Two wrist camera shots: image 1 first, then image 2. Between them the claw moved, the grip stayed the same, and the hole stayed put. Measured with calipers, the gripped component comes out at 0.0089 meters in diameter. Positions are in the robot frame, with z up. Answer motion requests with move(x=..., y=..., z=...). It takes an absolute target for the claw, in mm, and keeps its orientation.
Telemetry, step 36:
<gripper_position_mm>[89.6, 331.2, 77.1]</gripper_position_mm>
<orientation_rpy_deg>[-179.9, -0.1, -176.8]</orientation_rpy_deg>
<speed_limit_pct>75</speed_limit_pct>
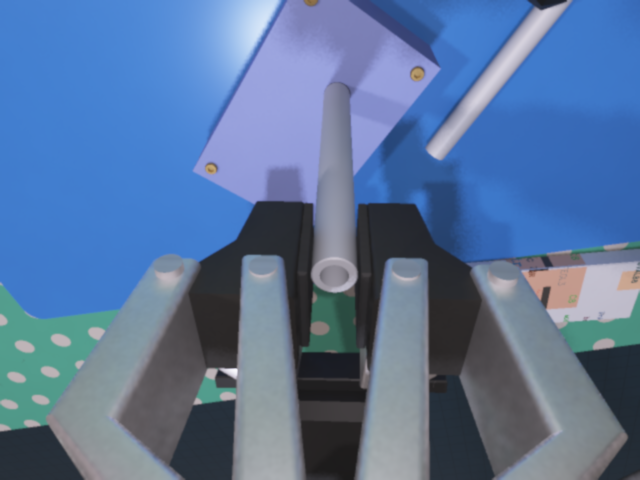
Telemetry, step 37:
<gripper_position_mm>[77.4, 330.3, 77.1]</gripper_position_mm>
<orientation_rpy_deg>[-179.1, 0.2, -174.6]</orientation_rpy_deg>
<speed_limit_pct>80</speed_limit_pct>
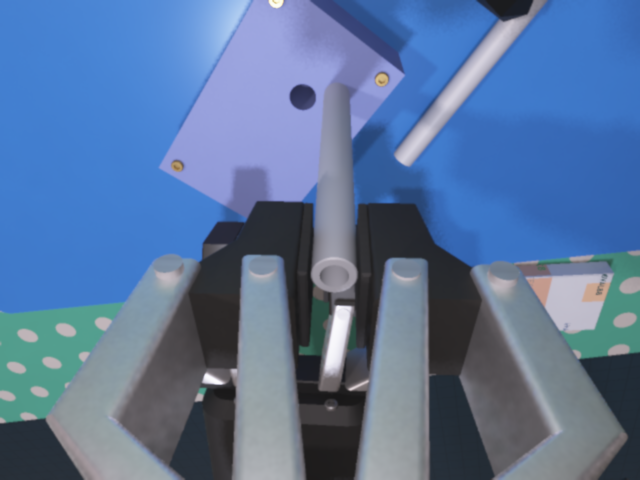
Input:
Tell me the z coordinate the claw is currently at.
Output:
77.1
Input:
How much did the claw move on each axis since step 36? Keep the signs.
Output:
[-12.2, -0.9, 0.0]
